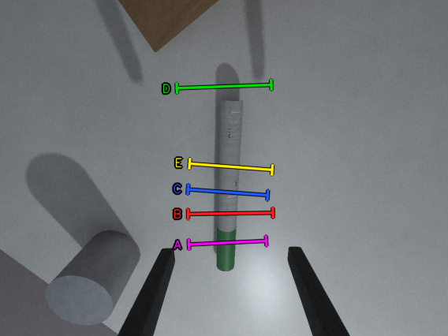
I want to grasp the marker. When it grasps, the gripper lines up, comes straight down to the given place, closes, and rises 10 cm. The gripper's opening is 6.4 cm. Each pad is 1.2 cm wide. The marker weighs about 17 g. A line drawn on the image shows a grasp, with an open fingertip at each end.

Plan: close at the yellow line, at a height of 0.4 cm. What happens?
It's held firmly, and lifts cleanly.
